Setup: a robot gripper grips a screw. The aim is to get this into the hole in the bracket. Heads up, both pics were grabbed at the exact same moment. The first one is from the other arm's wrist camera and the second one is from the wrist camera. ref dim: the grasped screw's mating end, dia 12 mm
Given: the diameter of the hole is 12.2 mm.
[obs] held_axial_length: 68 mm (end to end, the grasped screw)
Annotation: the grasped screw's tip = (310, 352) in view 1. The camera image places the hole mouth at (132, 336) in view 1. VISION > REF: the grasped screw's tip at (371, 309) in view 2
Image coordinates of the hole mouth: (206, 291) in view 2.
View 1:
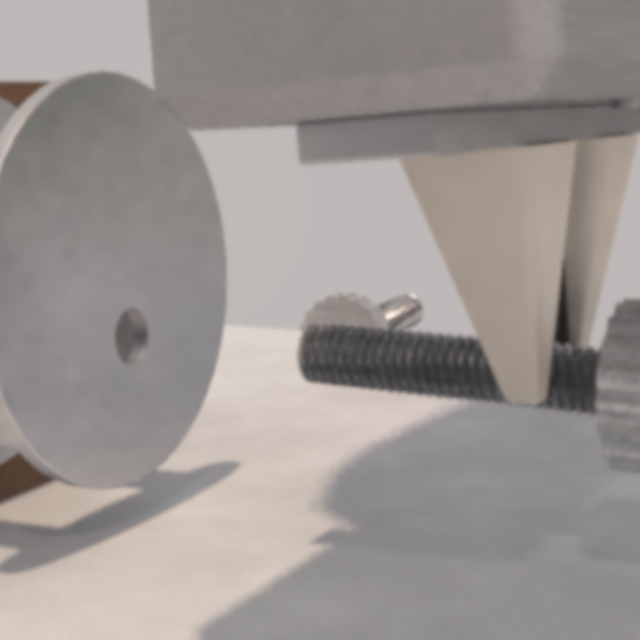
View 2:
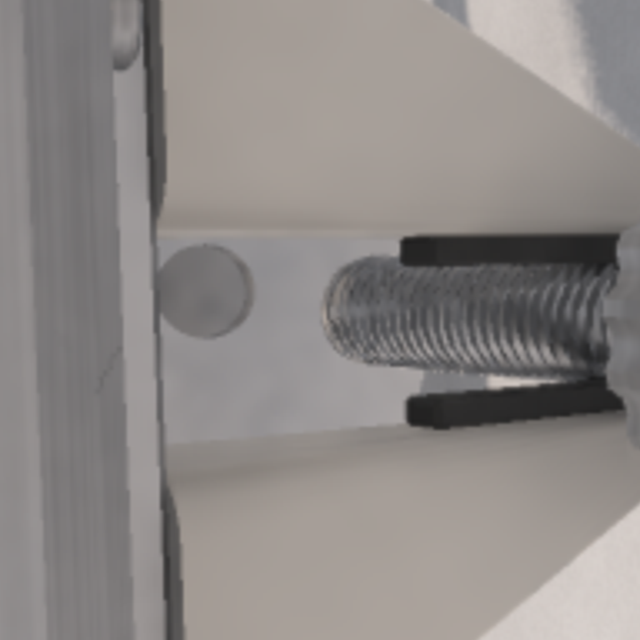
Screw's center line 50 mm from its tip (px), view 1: (568, 378)
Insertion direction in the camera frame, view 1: [-0.83, 0.04, 0.55]
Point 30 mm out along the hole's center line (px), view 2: (300, 289)
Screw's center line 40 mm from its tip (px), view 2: (601, 318)
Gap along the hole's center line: 44 mm
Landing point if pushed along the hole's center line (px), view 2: (222, 309)
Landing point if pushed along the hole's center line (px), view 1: (126, 347)
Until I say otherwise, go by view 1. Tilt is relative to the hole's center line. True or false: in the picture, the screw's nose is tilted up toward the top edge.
True
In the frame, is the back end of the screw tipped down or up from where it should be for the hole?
down
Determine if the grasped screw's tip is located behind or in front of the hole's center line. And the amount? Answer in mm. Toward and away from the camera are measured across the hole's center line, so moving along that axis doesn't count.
In front, 2 mm
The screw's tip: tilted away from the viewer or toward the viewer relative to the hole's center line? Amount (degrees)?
Away, 0.5°
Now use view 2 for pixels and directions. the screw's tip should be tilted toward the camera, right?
no
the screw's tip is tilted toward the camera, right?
yes
